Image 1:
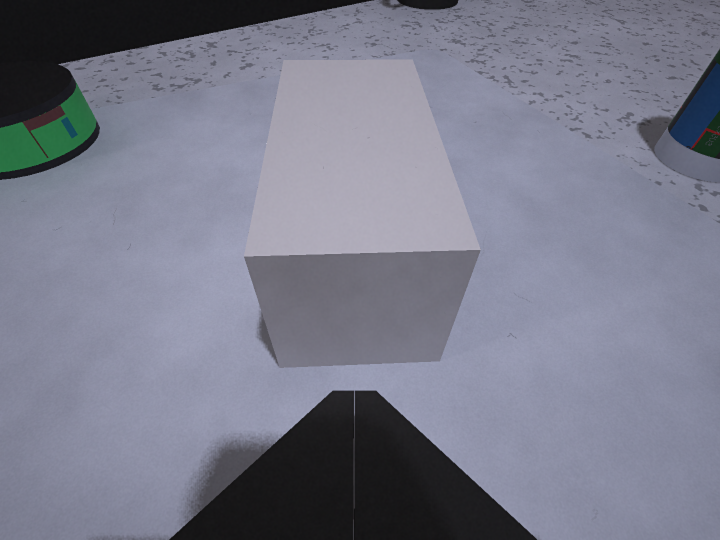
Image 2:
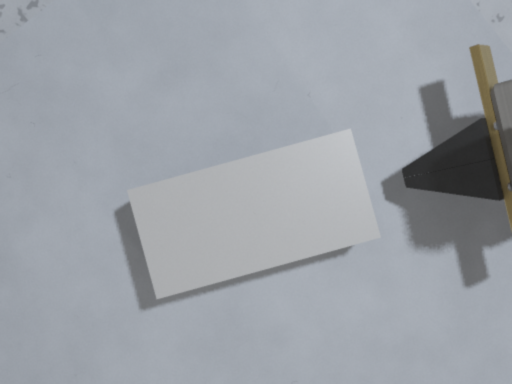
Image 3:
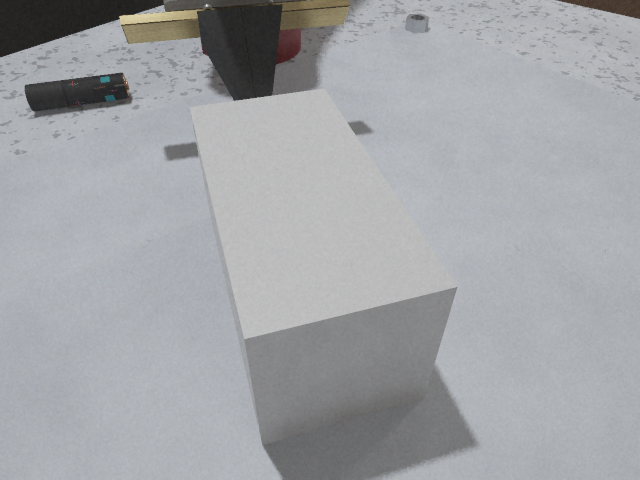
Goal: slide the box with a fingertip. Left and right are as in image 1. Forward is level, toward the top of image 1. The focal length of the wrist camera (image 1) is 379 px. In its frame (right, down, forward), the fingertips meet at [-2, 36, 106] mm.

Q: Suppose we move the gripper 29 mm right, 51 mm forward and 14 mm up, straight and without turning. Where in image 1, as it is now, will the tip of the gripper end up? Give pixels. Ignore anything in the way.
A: [439, 238]

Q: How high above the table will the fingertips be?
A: 49 mm

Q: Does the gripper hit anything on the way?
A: Yes.

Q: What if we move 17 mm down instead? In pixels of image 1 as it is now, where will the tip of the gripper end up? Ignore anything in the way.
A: [354, 420]

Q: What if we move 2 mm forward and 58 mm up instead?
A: [355, 252]
